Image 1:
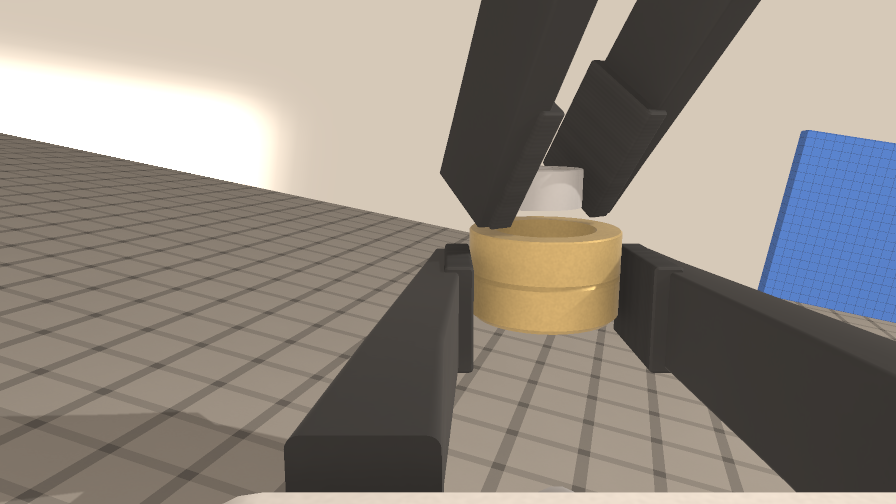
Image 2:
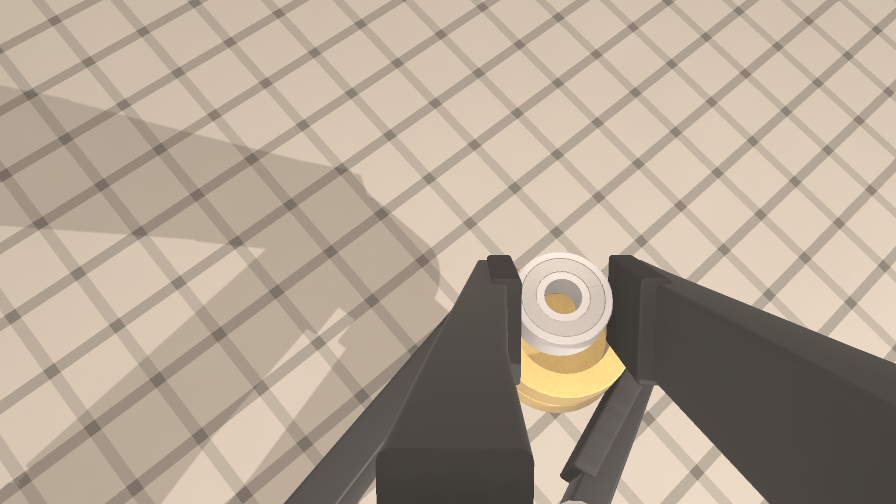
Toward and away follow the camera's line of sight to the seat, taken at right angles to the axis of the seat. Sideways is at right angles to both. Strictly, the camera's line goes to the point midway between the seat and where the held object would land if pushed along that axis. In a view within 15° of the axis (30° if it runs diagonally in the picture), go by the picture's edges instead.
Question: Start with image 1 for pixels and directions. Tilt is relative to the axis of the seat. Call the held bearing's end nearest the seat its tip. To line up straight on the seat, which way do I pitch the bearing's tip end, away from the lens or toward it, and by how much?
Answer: Away from the lens, 2°
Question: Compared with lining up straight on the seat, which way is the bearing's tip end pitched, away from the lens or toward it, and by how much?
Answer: Toward the lens, 2°
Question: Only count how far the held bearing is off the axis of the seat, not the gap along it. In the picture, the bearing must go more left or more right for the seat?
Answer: More right
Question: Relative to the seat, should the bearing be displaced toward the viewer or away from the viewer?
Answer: Toward the viewer
